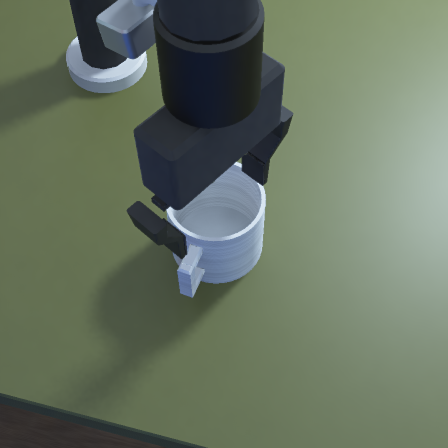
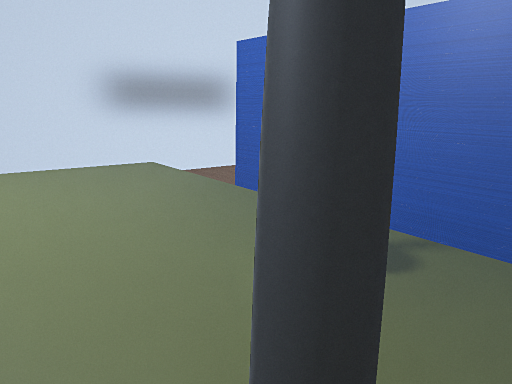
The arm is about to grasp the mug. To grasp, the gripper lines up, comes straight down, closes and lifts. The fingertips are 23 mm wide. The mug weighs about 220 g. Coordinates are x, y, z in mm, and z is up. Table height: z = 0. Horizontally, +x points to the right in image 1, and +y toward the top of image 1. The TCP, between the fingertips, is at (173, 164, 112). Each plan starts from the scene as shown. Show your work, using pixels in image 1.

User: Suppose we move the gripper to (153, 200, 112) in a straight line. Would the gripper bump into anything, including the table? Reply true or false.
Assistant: Path of the gripper's tip: (215, 211) to (192, 174)
Height above the table: 112 mm to 112 mm
Nothing is in the way.
Answer: false

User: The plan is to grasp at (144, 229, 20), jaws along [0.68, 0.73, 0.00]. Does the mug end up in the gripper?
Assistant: Open fingertips: (155, 235) and (218, 180)
Their height above the table: 20 mm
Way in: clear.
The fingers overlap it by 56 mm from their tips.
They meet a corner or a slope.
That's too steep for friction to hold.
Answer: No

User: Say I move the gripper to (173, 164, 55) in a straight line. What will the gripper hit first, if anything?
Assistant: Path of the gripper's tip: (215, 211) to (216, 247)
Height above the table: 112 mm to 55 mm
After 37 mm, a finger hits the mug at (259, 209).
Answer: The mug
